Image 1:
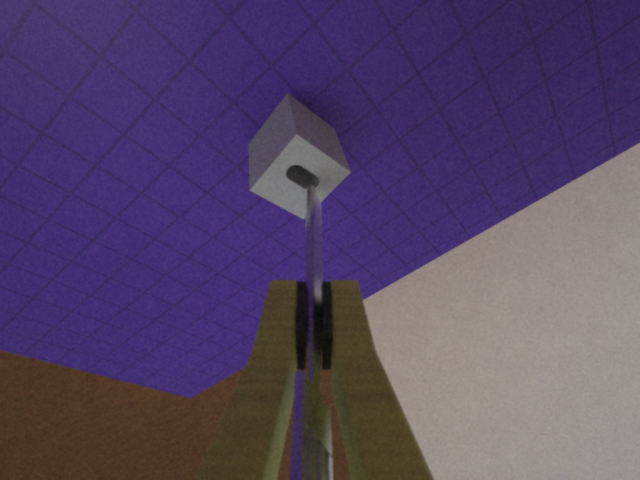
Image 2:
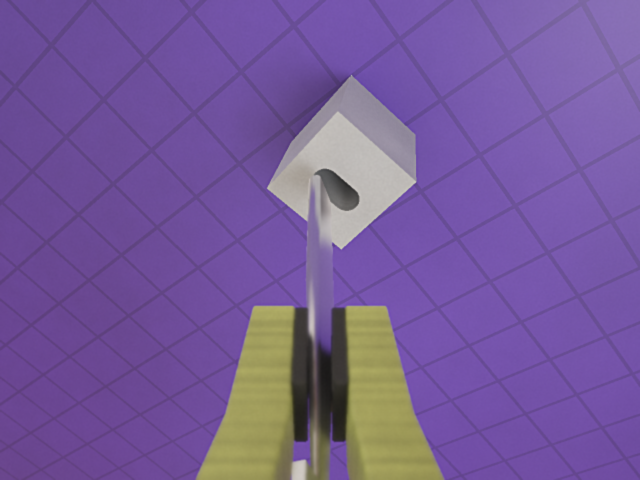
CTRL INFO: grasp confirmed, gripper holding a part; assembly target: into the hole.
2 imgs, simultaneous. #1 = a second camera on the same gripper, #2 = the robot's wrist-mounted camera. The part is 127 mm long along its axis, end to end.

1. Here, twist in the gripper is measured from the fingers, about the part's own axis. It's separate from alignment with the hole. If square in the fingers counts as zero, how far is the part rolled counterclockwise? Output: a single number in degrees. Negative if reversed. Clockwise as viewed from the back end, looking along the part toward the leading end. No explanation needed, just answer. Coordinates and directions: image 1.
19
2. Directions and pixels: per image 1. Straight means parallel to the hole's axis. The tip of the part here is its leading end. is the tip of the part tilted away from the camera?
yes
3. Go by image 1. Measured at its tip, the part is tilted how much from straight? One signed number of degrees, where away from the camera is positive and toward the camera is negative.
+8°
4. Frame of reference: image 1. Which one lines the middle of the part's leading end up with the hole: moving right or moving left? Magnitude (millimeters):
Left, 3.2 mm
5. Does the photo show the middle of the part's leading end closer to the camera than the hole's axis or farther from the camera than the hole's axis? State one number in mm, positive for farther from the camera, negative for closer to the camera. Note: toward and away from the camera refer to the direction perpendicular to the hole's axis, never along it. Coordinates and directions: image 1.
4.6
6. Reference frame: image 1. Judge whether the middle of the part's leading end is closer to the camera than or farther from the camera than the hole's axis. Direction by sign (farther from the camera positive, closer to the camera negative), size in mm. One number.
4.6
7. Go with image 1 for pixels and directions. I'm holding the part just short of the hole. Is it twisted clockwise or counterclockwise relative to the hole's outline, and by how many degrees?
Clockwise, 31 degrees.
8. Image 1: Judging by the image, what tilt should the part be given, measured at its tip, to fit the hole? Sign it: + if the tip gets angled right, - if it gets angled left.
-7°
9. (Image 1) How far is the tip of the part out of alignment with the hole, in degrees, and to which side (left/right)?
7 degrees, right
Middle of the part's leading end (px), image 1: (313, 192)
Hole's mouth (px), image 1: (302, 177)
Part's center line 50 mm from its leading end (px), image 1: (313, 273)
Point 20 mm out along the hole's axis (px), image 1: (309, 207)
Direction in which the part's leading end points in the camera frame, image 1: [0.00, -0.61, 0.79]
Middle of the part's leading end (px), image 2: (320, 185)
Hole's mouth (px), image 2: (335, 190)
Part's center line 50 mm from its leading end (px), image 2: (320, 311)
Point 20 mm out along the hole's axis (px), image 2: (327, 222)
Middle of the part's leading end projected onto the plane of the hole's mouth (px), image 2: (322, 177)
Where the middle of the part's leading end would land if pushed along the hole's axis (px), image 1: (312, 184)
